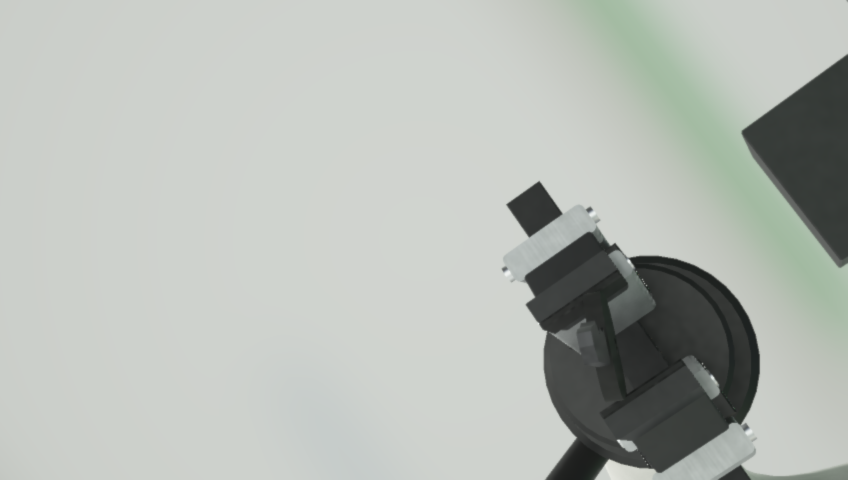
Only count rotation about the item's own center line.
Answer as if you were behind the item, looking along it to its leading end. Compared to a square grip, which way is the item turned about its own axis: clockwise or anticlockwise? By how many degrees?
Anticlockwise, 23°
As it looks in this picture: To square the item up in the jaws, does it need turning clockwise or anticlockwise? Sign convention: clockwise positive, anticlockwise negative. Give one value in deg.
-23
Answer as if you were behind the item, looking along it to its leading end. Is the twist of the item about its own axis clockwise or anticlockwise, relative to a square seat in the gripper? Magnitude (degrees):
Anticlockwise, 23°
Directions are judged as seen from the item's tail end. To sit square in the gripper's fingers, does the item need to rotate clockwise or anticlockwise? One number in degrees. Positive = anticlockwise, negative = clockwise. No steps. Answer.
-23
